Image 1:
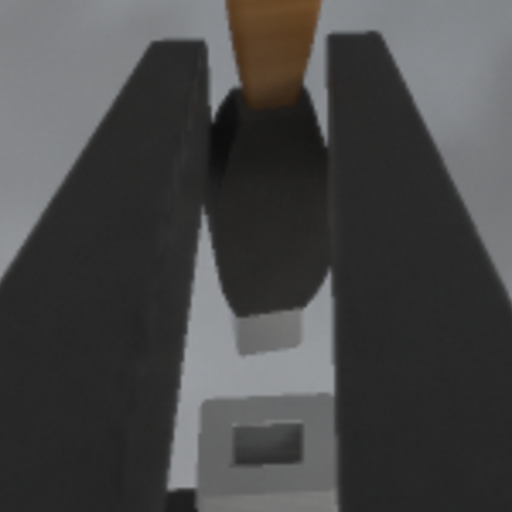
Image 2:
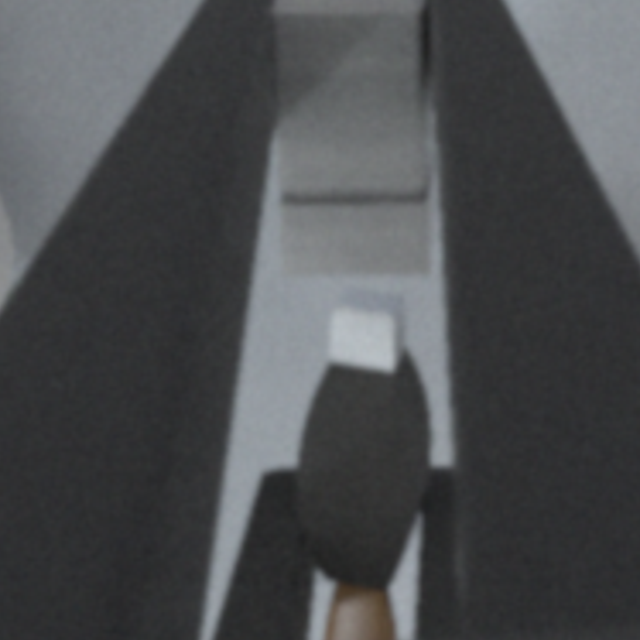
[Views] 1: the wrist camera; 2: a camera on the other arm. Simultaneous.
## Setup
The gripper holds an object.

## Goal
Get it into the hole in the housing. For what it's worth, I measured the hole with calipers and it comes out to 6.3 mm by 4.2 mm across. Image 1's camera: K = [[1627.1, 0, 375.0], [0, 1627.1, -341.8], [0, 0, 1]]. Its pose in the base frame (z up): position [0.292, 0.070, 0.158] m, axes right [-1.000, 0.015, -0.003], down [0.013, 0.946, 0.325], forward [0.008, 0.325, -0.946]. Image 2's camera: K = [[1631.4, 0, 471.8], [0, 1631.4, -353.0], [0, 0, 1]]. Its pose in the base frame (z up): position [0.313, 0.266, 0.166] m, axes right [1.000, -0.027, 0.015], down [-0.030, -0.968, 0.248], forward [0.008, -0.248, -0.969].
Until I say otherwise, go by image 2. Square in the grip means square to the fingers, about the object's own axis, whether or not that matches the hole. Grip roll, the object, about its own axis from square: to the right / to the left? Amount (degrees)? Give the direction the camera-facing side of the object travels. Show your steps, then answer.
Across its tip, its midline runs from [342, 296] to [396, 305]
Square in the fingers, that would run from [340, 299] to [397, 302]
So it's rolled about 11° to the left
Answer: left, 11°
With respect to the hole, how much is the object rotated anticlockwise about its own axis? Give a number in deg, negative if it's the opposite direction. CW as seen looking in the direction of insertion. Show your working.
Across its tip, its midline runs from [342, 296] to [396, 305]
Matched to the hole, that would run from [340, 299] to [397, 302]
So it's rolled about 11° anticlockwise
Answer: 11
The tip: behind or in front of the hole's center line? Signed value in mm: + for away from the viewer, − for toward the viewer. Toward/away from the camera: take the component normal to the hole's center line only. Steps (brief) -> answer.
Image 2: tip at [369, 300], hole at [362, 244]
Image 1: tip at [265, 338], hole at [267, 443]
Let g be the gap along the axis, d the offset away from image 2's camera, and s the offset to the right in image 2
s ≈ 0.4 mm
In image 2 it looks 4.7 mm out along the axis: 0.88 g - 0.47 d = 4.7
In image 1 it looks 8.5 mm out along the axis: 0.64 g + 0.76 d + 0.14 s = 8.5
Solving: g = 7.8 mm, d = 4.6 mm
Answer: 4.6
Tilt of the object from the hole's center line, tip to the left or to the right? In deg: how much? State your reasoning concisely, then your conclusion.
Tip at [369, 300]
30 mm back along its center line: [361, 603]
If it were straight, that would be at [381, 606]
The difference has a component of 19.7 px to the left
At about 11.0 px/mm, that's 19.7 / 11.0 = 1.8 mm
Its tail end leans asin(1.8 / 30) = 3° that way, so its tip points to the right
Answer: right, 3°
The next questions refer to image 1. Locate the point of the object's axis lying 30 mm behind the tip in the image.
[272, 66]
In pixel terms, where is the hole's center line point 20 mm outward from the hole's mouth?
[256, 275]
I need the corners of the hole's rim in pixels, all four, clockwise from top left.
[232, 425], [302, 421], [302, 462], [230, 465]
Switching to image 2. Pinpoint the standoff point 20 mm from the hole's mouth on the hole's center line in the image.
[371, 459]
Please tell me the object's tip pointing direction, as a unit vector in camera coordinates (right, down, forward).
[0.03, -0.99, -0.16]
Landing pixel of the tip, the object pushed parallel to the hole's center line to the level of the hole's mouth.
[365, 218]
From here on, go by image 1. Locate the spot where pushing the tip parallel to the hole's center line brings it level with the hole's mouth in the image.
[269, 400]
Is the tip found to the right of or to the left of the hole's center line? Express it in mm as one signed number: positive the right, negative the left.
0.5
